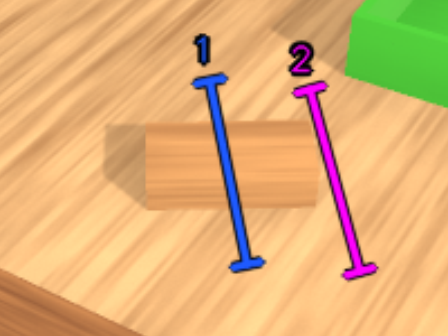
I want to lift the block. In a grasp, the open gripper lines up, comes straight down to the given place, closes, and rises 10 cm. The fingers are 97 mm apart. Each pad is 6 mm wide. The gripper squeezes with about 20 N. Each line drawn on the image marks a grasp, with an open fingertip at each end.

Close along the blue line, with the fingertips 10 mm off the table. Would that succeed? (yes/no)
yes
